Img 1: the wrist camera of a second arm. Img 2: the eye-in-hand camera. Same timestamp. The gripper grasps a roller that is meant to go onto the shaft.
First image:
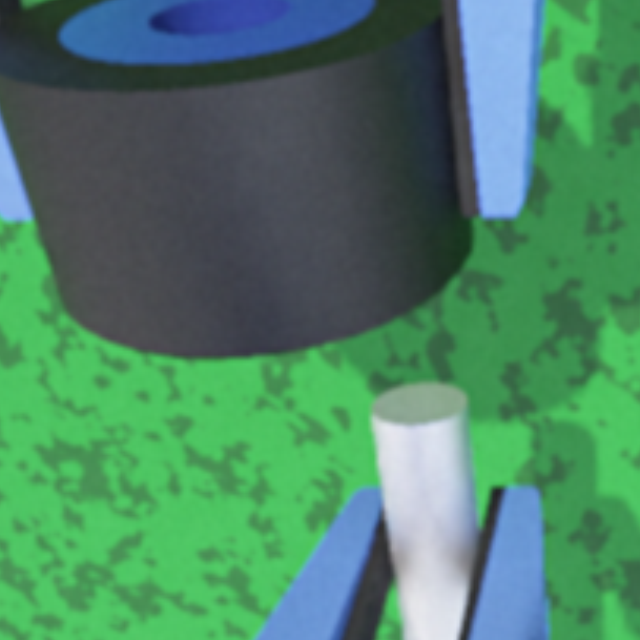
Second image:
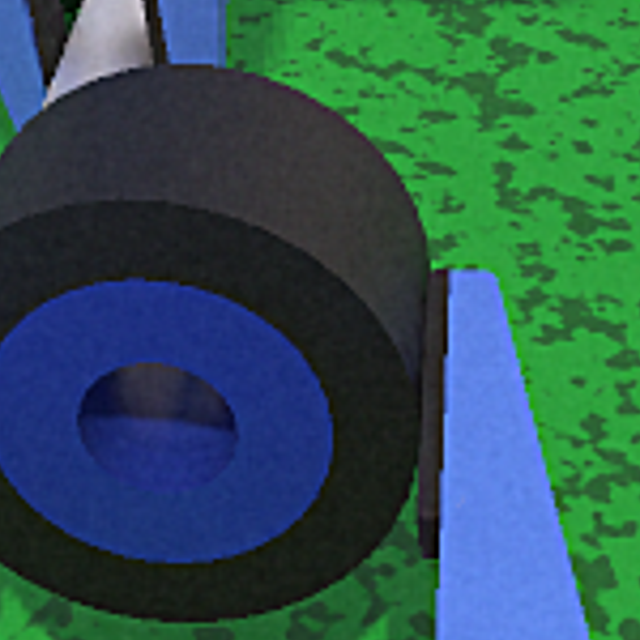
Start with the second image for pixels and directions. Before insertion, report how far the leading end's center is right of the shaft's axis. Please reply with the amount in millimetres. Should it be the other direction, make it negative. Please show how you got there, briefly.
Leading end at (204,267), shaft at (78,159)
Gap along the axis ≈ 11.7 mm
Pushed straight on, it lands at (224,175)
Its miss has a component of 145.0 px right
Scale that way ≈ 13.09 px/mm
Offset = 145.0 / 13.09 = 11.1 mm
Final answer: 11.1

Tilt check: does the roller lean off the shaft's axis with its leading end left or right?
Right

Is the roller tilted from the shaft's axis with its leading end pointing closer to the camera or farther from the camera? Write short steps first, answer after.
Leading end at (204,267)
10 mm back along its center line: (181,345)
If it were straight, that would be at (185,358)
The difference has a component of 10.6 px closer to the camera
At about 11.25 px/mm, that's 10.6 / 11.25 = 0.9 mm
Its back end leans asin(0.9 / 10) = 5° that way, so its leading end points farther from the camera
Final answer: Farther
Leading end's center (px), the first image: (273,261)
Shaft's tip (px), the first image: (419,404)
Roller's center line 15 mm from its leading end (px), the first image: (233,74)
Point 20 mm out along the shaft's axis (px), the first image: (390,164)
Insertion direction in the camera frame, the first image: [0.04, 0.86, 0.51]
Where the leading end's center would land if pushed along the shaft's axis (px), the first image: (296,392)

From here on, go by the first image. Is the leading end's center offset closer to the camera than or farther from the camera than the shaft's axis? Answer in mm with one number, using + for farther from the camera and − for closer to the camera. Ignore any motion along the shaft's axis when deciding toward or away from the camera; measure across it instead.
5.5

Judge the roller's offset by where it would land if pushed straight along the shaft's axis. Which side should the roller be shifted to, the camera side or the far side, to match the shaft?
The camera side, 5.5 mm.
